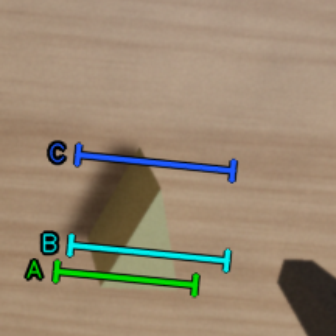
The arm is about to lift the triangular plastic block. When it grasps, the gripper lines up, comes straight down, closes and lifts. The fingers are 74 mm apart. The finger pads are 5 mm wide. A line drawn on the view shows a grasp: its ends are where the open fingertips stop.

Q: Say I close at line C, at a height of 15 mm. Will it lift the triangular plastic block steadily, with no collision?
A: Yes.
